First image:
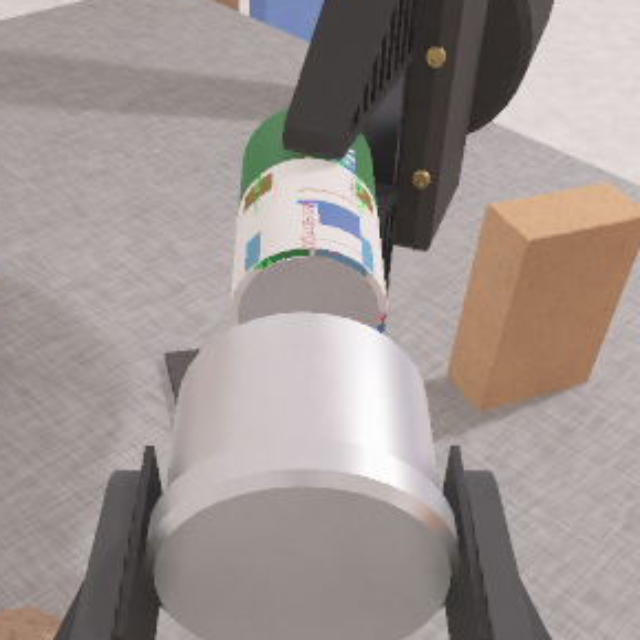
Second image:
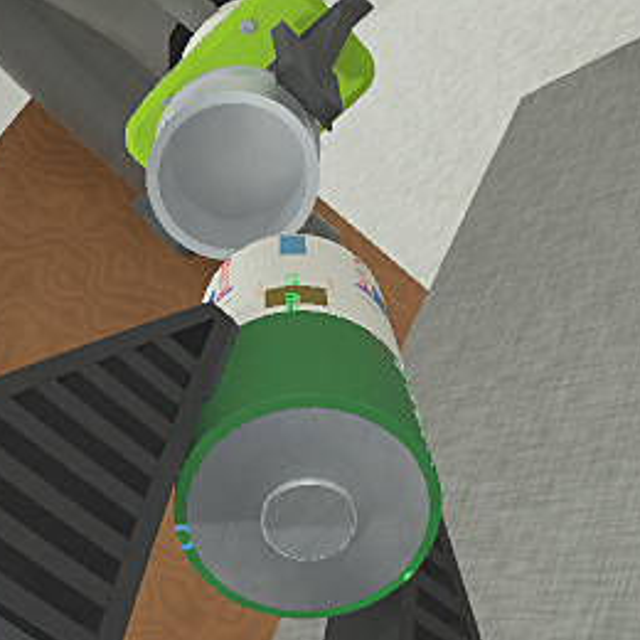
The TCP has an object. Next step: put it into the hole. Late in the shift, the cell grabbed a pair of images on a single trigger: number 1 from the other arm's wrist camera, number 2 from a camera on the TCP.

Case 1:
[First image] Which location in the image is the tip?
(308, 317)
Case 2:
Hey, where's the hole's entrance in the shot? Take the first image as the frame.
(302, 414)
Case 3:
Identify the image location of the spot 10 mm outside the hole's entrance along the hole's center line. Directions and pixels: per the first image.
(302, 372)
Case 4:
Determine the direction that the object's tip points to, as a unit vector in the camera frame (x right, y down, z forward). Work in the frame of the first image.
[0.00, 0.76, -0.65]
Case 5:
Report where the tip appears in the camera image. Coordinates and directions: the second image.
(293, 321)
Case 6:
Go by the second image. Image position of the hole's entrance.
(232, 177)
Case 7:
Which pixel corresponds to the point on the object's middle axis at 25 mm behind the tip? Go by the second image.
(297, 384)
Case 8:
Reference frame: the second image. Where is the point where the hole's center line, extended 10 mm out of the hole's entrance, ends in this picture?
(231, 189)
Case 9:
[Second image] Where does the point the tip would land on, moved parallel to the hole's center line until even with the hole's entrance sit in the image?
(287, 237)
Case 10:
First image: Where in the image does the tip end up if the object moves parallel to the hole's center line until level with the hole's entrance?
(309, 493)
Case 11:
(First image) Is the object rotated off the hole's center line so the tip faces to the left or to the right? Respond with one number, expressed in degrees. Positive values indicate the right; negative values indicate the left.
0
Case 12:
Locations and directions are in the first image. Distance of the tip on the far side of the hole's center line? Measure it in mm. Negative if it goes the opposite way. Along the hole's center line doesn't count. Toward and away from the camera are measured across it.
18.5
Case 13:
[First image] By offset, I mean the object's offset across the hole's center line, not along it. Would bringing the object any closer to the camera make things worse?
No
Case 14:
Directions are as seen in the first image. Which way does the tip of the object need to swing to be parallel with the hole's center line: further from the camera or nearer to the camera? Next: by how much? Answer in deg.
0°
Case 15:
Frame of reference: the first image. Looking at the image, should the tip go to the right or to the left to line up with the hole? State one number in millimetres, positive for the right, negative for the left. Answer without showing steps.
-1.2
